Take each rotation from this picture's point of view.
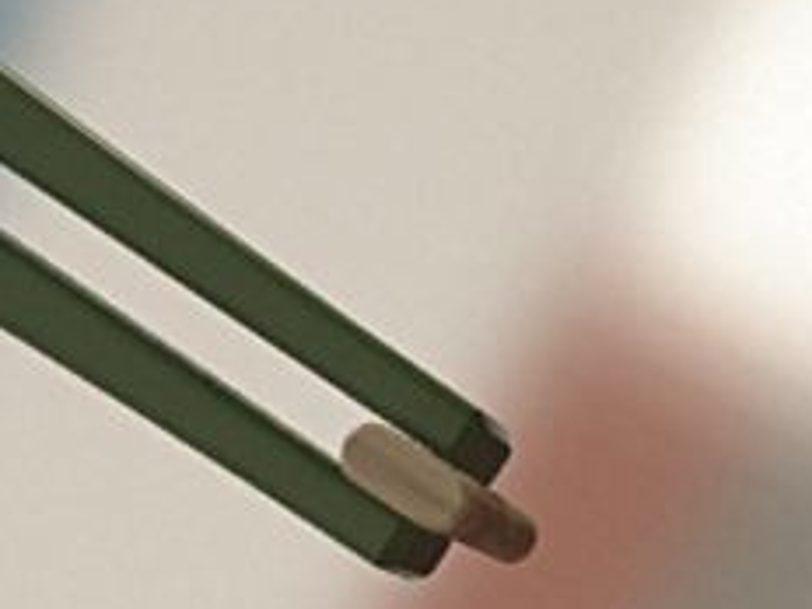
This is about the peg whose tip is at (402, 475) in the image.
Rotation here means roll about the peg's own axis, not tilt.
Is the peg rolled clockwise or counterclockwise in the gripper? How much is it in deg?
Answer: counterclockwise, 1 degree
